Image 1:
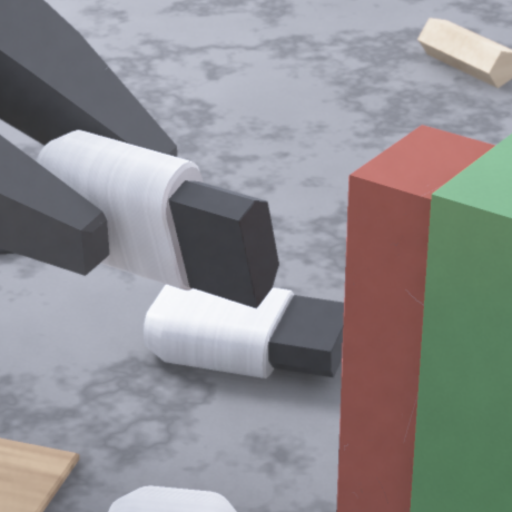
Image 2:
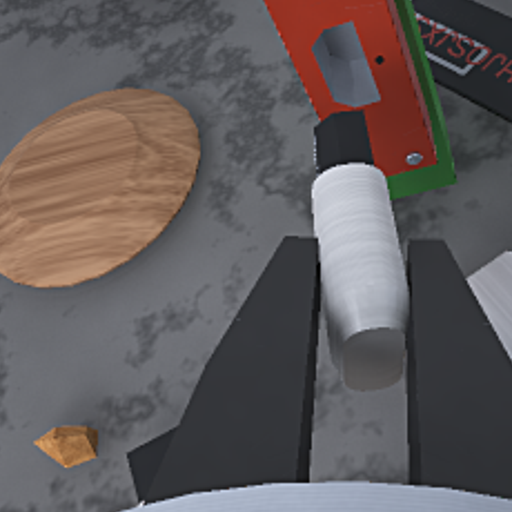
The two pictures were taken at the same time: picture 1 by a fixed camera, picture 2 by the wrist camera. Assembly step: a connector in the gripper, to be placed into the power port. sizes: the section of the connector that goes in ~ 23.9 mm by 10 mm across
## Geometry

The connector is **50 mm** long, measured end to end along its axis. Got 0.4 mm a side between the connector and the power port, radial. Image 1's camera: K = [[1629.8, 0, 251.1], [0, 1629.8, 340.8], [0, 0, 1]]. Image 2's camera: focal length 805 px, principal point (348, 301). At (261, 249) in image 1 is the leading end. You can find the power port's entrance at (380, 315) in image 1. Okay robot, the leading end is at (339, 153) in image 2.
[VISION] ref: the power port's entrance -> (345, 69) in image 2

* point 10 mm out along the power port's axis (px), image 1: (335, 299)
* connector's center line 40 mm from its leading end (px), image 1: (95, 199)
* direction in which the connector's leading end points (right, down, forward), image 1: [0.85, 0.28, -0.44]
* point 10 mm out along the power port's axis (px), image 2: (348, 100)
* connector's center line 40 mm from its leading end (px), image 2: (366, 315)
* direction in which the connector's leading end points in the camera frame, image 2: [-0.13, -0.83, 0.54]
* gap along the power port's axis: 29 mm
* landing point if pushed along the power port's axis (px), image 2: (330, 60)
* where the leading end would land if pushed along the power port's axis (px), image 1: (388, 292)

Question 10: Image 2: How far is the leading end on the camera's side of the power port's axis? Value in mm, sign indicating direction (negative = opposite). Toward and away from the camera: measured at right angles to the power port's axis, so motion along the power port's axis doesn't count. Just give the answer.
3

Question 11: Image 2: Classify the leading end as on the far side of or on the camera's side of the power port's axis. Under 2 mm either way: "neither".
camera's side

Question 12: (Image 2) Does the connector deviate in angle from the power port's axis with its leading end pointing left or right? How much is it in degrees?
left, 3°

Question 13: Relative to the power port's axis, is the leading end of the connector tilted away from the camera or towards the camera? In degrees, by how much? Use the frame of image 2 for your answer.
away, 1°

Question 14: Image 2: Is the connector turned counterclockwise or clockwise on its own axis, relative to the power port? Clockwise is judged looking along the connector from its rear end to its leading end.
clockwise

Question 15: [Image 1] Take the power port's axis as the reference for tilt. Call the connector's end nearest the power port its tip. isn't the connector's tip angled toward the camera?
no

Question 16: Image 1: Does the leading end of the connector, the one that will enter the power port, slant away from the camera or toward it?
away
